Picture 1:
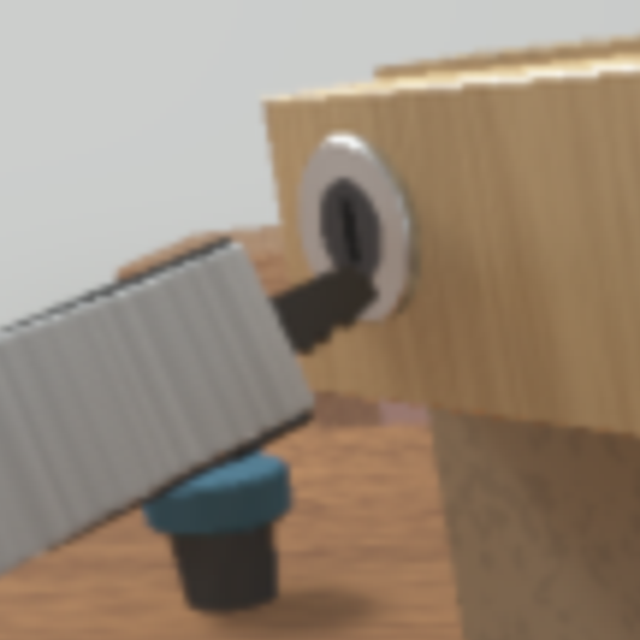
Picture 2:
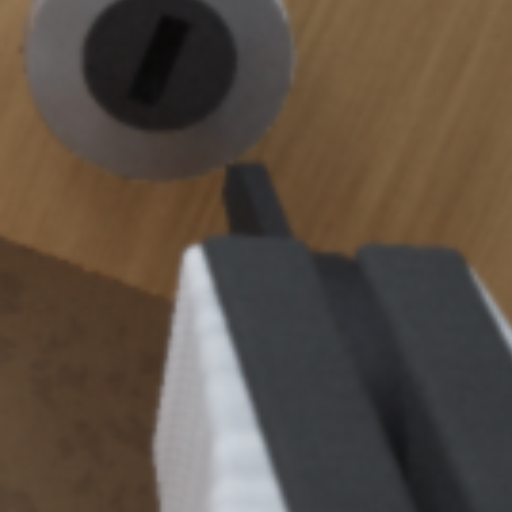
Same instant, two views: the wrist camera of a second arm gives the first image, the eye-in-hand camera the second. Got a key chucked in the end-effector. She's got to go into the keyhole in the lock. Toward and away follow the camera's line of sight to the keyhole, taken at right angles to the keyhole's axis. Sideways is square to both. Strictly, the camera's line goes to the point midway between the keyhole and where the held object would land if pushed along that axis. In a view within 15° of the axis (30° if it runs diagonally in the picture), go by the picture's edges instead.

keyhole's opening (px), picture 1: [350, 230]
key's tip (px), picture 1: [370, 289]
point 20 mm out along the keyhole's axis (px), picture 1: [231, 254]
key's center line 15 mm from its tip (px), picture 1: [289, 325]
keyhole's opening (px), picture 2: [158, 60]
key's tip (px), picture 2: [236, 182]
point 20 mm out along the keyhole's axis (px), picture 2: [188, 151]
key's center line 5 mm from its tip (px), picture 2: [249, 215]
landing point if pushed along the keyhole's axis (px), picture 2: [227, 157]
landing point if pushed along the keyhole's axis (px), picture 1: [401, 282]

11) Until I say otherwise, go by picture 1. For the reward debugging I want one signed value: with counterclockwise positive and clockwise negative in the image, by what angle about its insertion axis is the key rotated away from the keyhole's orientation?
16.1°

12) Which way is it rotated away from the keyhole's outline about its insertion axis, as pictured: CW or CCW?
CCW

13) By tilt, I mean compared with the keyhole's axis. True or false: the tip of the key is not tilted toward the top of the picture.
False

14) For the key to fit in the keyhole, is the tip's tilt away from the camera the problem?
Yes

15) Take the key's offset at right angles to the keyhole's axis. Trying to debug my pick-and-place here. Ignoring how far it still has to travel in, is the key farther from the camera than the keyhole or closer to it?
Closer

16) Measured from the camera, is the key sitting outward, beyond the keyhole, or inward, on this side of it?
Inward

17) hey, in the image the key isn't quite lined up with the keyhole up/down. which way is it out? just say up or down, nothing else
down

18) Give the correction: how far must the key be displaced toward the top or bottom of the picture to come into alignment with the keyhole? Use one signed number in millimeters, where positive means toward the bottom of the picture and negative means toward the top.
-8 mm

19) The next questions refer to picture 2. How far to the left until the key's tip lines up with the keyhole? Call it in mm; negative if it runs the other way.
3

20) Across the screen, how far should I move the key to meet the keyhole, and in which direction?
3 mm to the left
